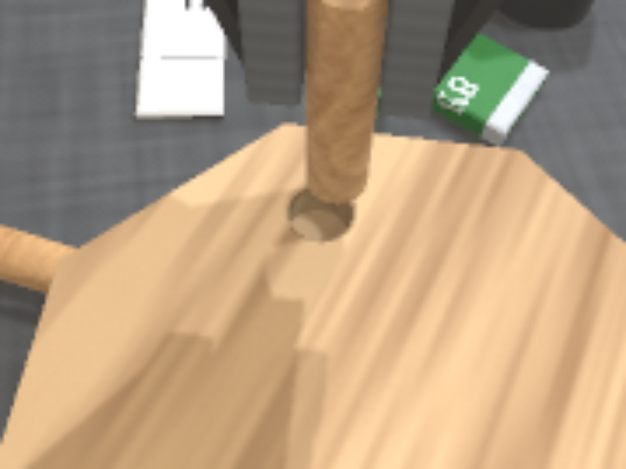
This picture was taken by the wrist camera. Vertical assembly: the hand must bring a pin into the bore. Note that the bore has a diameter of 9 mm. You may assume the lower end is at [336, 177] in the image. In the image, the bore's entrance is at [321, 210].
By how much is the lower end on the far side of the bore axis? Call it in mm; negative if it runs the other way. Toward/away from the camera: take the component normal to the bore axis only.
0.8

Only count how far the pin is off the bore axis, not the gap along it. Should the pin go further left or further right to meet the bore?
left

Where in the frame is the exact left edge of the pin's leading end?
[305, 174]

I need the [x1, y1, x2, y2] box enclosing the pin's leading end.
[305, 152, 367, 203]

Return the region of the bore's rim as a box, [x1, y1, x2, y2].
[288, 183, 353, 239]

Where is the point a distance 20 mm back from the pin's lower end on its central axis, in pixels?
[342, 77]

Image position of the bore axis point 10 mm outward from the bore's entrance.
[325, 170]

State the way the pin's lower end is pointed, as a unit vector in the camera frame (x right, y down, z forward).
[-0.10, 0.56, 0.82]

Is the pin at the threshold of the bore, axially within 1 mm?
No

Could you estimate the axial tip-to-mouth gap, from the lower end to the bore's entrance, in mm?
7.5 mm

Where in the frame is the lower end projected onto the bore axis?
[324, 180]

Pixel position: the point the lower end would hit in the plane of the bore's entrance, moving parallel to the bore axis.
[332, 207]
